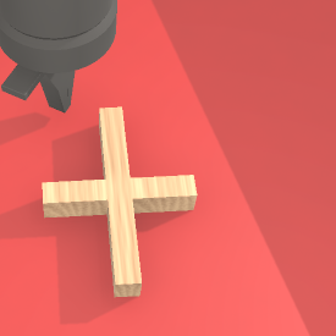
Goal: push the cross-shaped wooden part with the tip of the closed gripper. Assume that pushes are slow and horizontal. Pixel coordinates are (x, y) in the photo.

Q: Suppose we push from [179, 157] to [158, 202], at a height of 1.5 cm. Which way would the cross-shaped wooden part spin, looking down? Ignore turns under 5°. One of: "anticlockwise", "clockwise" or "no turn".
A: clockwise
